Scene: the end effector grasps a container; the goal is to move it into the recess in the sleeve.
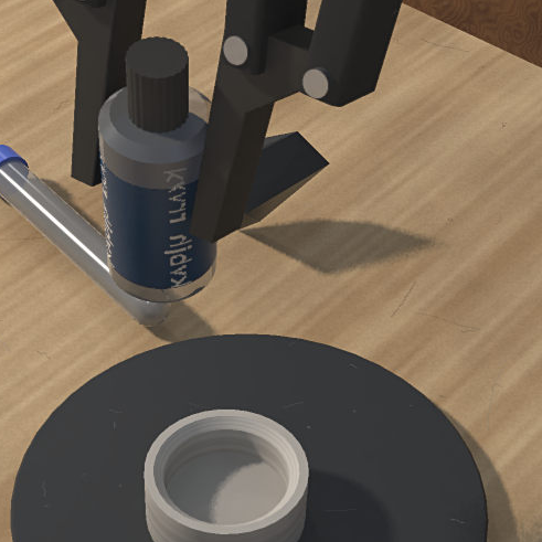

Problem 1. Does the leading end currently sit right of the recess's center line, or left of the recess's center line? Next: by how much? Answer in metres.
Left, 0.012 m
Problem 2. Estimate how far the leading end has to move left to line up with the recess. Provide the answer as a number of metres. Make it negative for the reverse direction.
-0.012
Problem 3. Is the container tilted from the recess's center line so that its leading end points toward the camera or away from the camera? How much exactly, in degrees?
Away, 7.0 degrees
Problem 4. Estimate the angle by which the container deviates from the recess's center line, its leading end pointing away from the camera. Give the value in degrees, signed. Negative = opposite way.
7.0
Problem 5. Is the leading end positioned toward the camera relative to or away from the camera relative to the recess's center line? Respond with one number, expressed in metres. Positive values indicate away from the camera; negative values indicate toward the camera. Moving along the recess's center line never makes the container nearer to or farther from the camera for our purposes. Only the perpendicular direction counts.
0.017
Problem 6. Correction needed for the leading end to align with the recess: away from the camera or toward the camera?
Toward
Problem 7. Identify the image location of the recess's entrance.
[226, 469]
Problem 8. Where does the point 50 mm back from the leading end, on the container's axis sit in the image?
[157, 66]
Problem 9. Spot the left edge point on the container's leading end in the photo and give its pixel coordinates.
[119, 268]
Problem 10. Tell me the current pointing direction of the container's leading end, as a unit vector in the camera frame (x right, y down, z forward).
[-0.07, 0.60, 0.80]
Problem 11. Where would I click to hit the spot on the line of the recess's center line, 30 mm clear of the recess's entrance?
[228, 365]
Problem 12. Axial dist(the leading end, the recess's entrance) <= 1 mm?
No
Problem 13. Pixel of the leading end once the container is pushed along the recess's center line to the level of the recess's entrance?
[166, 410]
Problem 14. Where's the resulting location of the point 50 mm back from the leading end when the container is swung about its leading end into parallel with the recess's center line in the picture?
[156, 43]
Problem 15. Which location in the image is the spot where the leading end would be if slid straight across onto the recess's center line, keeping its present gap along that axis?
[228, 328]
